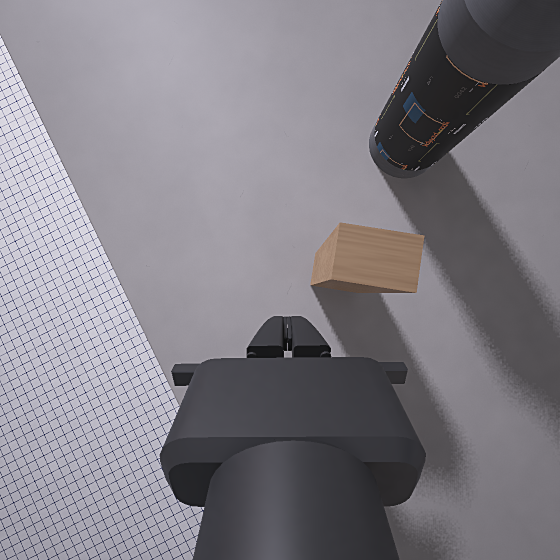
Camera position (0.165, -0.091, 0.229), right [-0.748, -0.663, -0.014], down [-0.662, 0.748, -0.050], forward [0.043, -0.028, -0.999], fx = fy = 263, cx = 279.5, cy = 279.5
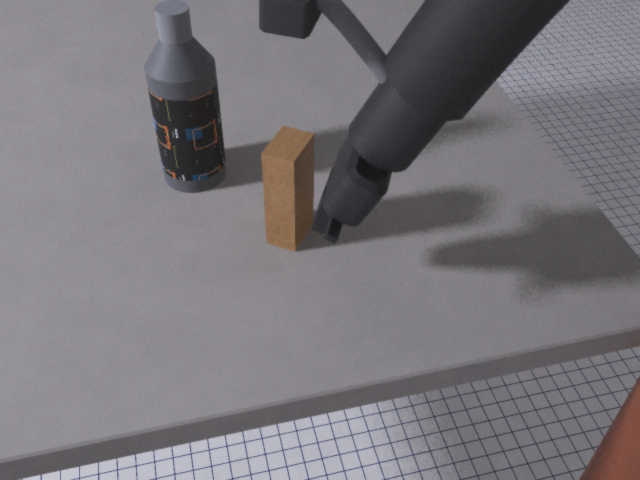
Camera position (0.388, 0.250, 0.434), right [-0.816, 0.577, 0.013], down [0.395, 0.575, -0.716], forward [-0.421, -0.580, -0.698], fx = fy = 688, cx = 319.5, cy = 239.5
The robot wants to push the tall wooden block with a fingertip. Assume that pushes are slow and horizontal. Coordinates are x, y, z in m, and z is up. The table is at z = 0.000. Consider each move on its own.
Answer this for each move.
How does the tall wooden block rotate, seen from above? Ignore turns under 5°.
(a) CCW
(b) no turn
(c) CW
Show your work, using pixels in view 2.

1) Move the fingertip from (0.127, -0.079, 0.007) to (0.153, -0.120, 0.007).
Center of mass: (289, 190)
Path: (339, 256) to (289, 241)
Looking along the push, its line passes 0.017 m left of the center of mass.
Pushing on the left turns it clockwise.
Answer: c

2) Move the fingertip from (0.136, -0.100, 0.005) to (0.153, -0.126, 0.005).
Center of mass: (289, 190)
Path: (317, 248) to (285, 238)
Looking along the push, its line passes 0.013 m left of the center of mass.
Pushing on the left turns it clockwise.
Answer: c
